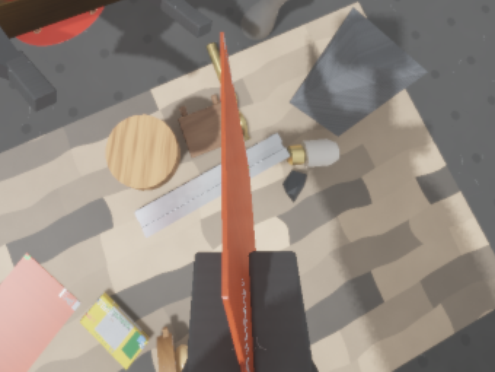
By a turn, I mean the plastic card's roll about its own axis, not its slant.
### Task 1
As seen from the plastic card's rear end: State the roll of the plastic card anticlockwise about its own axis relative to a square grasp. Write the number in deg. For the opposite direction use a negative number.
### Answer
7
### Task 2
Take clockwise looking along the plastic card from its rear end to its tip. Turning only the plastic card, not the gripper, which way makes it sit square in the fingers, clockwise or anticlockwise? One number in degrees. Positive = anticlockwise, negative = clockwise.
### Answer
-7
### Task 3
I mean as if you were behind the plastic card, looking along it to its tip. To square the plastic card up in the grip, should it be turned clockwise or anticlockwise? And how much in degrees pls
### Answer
7 deg clockwise
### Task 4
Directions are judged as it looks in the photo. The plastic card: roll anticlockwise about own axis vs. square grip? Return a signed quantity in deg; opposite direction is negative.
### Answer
7
